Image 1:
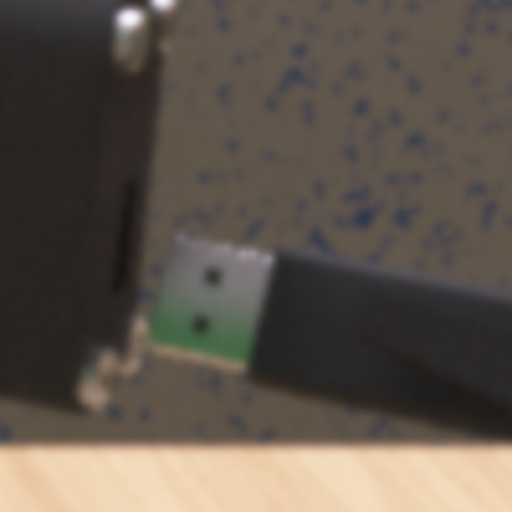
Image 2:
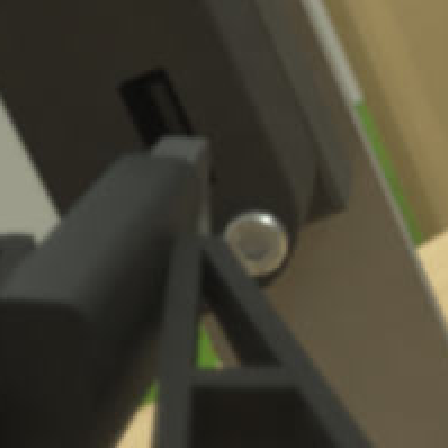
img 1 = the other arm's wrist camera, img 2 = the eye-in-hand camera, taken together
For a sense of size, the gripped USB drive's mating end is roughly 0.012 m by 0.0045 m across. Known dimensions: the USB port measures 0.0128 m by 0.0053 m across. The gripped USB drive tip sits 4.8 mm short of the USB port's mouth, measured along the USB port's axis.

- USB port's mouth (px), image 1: (124, 236)
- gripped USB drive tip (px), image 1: (162, 293)
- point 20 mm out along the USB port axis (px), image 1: (304, 269)
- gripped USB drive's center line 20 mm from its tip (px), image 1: (338, 331)
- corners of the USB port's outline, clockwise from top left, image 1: (123, 184), (137, 174), (125, 286), (112, 299)
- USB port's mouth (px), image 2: (166, 134)
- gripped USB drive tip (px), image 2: (186, 197)
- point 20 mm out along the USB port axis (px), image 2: (130, 186)
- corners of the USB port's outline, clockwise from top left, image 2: (115, 85), (163, 64), (218, 182), (170, 202)
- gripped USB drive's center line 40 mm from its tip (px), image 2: (71, 354)
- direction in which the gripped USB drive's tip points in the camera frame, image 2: [0.15, -0.37, 0.92]
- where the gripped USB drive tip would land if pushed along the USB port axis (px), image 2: (193, 185)
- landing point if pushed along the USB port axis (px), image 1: (120, 285)
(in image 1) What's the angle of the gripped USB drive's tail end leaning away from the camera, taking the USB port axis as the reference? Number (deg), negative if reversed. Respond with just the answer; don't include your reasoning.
-4
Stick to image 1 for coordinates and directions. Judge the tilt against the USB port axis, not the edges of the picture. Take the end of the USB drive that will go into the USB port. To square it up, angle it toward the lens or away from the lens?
Toward the lens
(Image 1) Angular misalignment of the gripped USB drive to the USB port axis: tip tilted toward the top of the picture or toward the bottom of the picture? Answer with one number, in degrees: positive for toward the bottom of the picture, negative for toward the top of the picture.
-1
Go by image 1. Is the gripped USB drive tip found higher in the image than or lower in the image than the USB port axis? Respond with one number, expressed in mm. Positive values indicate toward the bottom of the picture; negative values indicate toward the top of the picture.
+5.3
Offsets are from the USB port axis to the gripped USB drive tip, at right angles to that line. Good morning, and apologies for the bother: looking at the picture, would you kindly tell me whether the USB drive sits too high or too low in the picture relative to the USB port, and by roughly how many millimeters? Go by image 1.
Too low, by 5.3 mm
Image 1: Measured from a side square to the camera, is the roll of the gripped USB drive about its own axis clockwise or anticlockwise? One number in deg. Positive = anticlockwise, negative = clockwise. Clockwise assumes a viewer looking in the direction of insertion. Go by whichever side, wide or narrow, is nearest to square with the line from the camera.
-7
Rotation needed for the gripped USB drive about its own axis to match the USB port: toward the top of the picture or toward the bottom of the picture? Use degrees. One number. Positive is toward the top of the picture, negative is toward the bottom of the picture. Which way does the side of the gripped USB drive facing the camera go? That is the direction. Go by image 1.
-25
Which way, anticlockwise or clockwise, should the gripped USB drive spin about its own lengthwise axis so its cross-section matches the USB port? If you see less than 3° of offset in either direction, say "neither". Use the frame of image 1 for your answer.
anticlockwise
